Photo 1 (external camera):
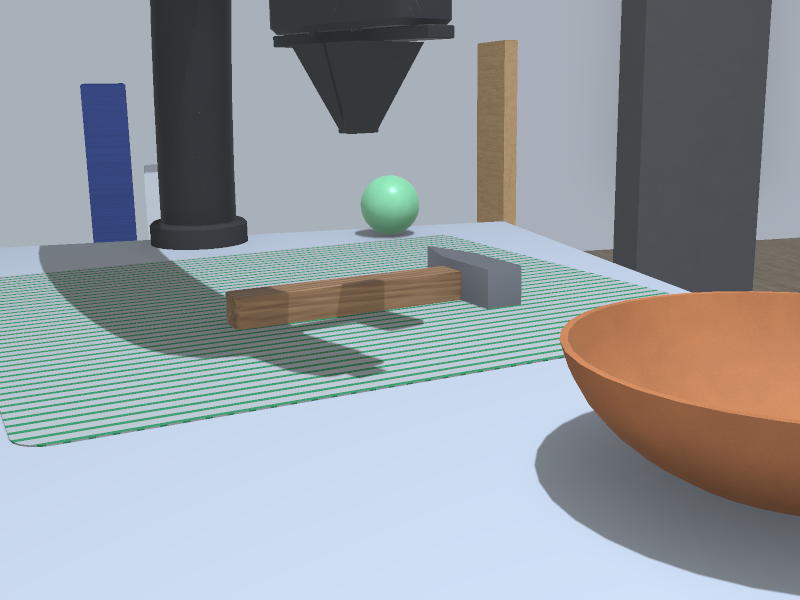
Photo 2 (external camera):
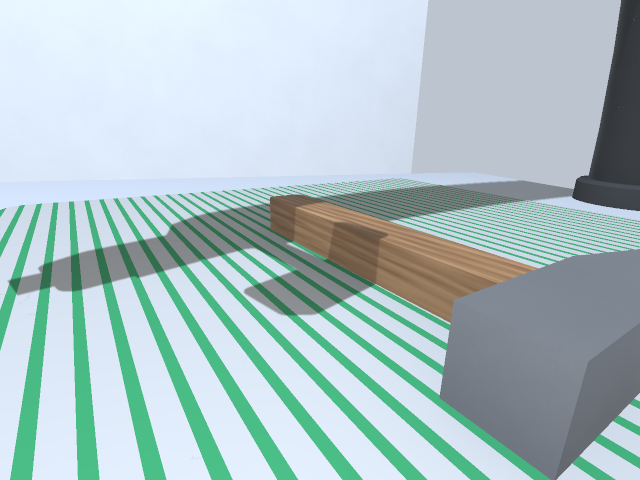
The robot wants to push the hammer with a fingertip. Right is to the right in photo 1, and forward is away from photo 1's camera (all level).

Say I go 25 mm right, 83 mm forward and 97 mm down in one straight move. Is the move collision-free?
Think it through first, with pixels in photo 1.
Path of the gripper's tip: (358, 132) to (409, 285)
Height above the table: 120 mm to 23 mm
Nothing is in the way.
Answer: Yes
